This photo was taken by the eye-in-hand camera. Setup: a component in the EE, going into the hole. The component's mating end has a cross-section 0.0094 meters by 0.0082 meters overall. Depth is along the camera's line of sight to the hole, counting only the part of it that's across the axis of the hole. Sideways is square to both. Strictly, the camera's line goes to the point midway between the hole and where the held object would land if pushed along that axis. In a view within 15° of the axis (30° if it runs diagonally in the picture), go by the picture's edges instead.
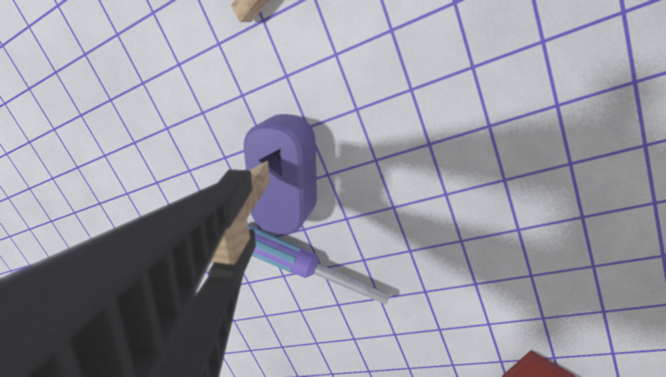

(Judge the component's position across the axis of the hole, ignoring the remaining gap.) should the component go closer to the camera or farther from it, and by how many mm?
closer to the camera, 3.4 mm
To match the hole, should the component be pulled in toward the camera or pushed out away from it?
Pulled in
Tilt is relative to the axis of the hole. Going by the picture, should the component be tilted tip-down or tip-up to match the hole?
tip-down
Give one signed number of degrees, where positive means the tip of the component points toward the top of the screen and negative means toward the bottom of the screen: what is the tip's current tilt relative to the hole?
9
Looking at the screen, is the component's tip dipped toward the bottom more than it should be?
No
